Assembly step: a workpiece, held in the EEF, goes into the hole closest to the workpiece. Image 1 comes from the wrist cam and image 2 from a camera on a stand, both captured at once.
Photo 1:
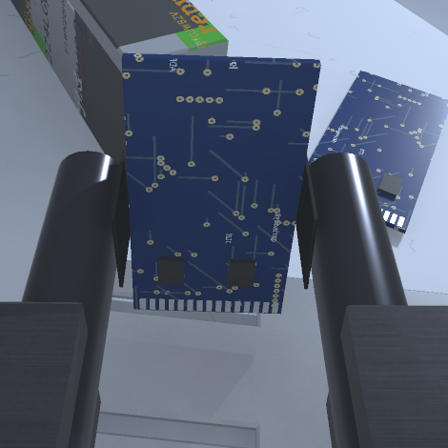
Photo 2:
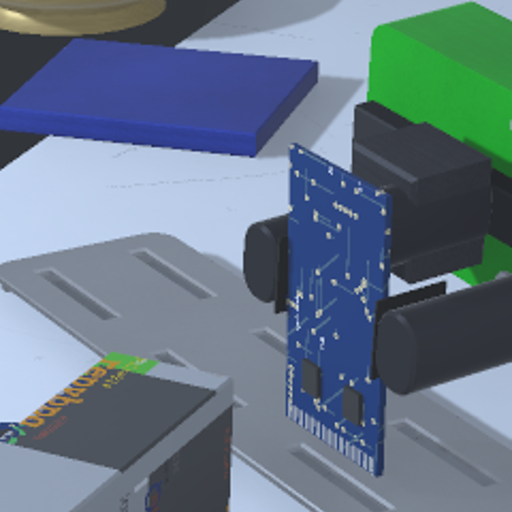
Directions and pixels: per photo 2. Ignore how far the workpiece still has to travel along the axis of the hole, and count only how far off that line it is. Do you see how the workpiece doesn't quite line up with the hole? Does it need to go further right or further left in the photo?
It needs to go further right.
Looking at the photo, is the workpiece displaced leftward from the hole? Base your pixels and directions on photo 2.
Yes
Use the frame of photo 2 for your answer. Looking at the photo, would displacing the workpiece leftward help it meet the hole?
No
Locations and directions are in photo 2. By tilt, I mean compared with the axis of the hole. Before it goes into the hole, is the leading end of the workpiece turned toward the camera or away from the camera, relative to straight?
away
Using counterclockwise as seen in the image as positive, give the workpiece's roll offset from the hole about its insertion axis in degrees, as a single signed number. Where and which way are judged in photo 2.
3
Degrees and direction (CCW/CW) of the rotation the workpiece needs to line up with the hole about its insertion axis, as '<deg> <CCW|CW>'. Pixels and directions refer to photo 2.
3 CW
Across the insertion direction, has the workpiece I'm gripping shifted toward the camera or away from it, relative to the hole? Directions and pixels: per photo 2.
It has shifted away from the camera.
